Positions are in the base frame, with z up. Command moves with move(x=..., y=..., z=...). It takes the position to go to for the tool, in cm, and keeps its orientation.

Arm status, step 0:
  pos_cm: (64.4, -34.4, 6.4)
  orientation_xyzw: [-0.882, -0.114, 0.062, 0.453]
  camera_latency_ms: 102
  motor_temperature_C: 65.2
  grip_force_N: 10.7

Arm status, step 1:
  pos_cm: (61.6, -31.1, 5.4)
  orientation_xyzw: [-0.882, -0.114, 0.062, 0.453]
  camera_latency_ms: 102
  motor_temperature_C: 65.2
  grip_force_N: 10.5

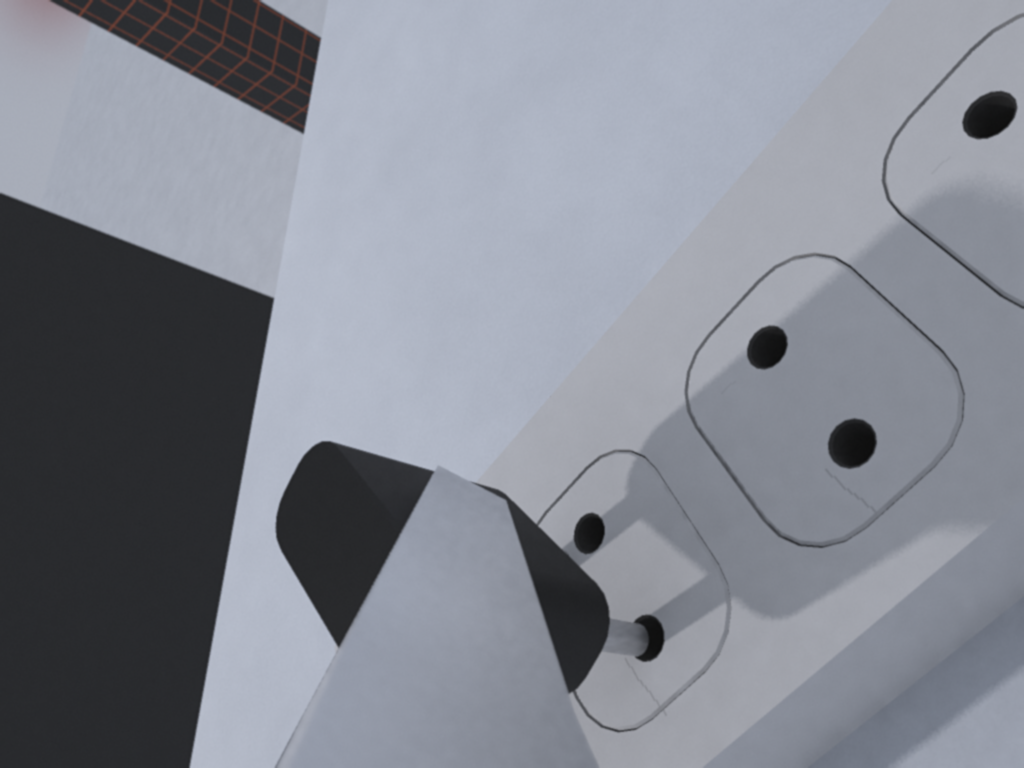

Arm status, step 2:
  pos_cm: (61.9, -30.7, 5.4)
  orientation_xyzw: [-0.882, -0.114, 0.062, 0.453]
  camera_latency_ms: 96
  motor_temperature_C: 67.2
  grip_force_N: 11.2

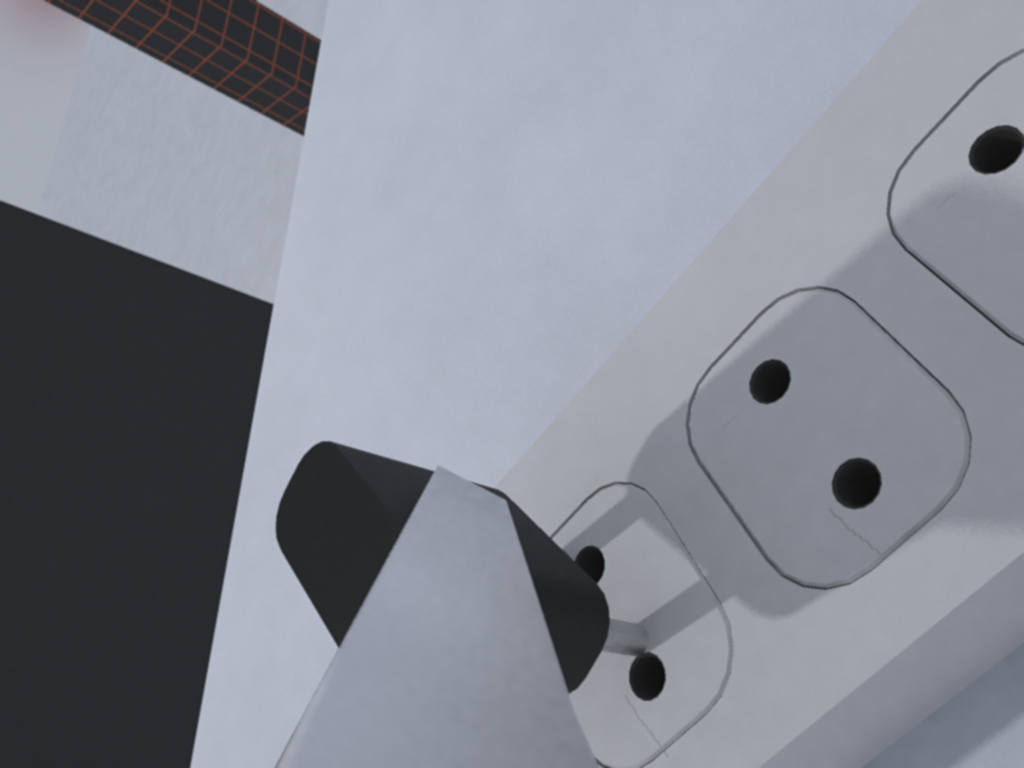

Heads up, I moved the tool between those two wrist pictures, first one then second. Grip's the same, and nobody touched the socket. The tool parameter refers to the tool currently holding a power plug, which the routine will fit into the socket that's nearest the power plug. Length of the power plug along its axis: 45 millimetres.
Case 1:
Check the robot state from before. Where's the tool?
(61.9, -30.7, 5.4)

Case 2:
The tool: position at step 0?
(64.4, -34.4, 6.4)
